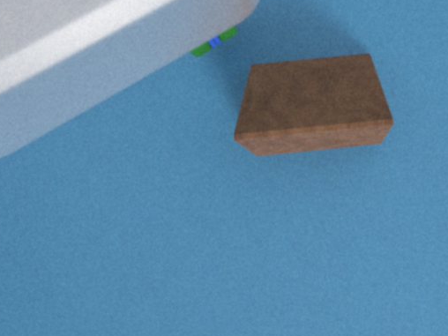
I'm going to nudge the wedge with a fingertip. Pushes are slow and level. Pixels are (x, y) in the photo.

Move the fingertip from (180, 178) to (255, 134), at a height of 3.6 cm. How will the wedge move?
It slides along with almost no turn.
